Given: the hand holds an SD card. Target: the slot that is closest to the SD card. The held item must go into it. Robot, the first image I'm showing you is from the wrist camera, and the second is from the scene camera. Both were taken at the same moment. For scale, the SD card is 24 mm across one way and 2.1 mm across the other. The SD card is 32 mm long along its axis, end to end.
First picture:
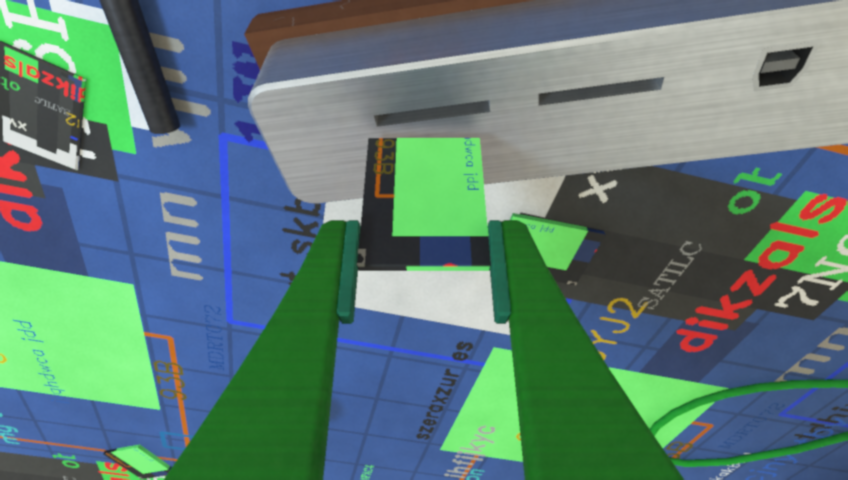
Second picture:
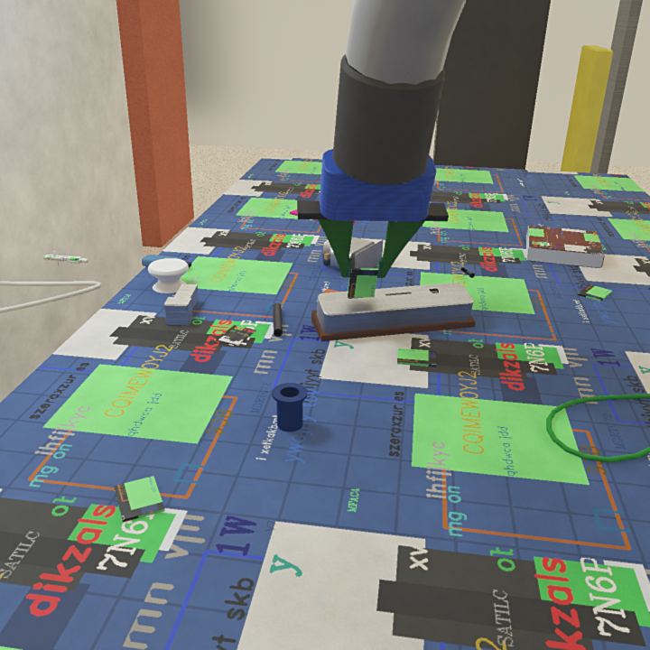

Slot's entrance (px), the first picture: x=431, y=113
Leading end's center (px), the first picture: x=424, y=140
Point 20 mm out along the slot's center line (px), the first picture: x=433, y=175
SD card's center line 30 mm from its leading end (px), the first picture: x=424, y=259
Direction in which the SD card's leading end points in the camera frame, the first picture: [0.00, -0.84, 0.55]
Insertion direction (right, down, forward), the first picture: [0.00, -0.75, 0.66]
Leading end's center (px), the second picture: x=360, y=296
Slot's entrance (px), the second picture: x=361, y=296
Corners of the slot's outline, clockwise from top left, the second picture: x=347, y=297, x=374, y=294, x=375, y=296, x=348, y=298
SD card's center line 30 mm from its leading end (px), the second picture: x=364, y=270
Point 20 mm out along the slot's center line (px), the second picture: x=363, y=277
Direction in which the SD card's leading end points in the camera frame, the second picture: [-0.07, 0.72, 0.69]
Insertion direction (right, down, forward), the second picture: [-0.06, 0.81, 0.59]
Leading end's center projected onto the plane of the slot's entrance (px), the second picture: x=360, y=299
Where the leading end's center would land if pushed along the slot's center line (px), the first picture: x=423, y=132
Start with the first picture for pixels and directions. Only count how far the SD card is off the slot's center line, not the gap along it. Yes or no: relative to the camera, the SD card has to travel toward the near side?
Yes
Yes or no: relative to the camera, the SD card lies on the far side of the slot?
Yes
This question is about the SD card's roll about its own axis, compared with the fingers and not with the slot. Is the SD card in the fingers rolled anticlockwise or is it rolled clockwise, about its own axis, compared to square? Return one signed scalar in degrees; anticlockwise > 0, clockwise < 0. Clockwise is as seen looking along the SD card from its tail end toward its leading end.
0
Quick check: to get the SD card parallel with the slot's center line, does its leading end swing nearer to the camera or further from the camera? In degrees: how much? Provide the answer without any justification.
Further, 8°
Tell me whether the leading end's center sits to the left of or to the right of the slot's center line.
Left
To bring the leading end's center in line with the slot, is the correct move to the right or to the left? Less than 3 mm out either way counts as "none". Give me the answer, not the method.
none
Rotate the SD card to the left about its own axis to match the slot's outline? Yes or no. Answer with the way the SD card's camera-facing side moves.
Yes
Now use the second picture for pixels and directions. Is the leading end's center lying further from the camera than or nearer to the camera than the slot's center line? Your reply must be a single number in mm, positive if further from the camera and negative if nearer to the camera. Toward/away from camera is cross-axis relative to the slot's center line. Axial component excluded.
-5.0
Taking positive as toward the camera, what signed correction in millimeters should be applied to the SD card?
-5.0 mm
